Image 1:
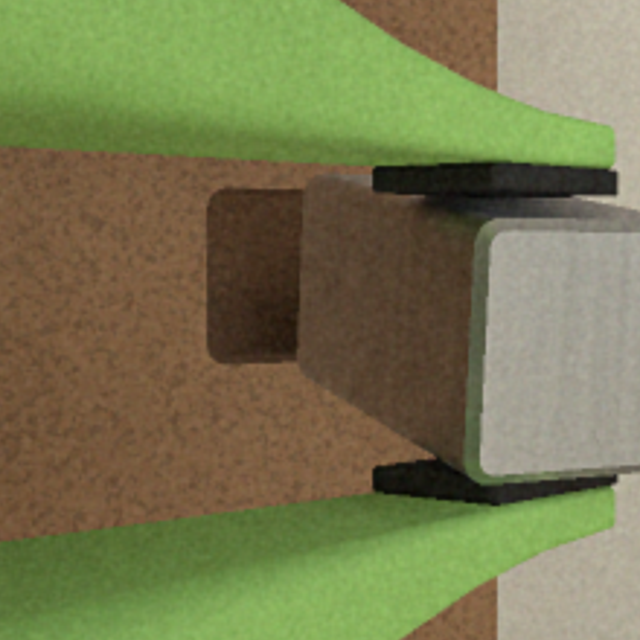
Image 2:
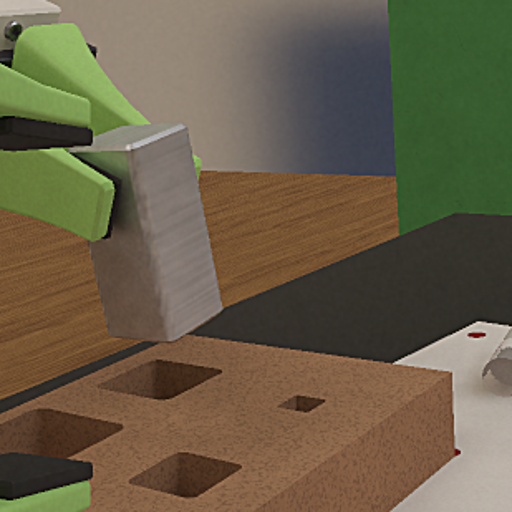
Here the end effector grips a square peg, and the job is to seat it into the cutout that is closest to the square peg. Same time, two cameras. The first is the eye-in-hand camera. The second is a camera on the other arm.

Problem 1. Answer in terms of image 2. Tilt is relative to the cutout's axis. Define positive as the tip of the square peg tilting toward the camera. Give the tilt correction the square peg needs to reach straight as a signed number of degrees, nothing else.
4
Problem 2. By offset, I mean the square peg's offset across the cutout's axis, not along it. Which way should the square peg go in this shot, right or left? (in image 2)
It should go right.
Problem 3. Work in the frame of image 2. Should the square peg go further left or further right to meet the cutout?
right
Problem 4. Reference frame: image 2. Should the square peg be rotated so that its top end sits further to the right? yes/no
yes
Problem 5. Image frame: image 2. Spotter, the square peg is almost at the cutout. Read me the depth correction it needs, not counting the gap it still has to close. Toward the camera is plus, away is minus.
+1.1 mm
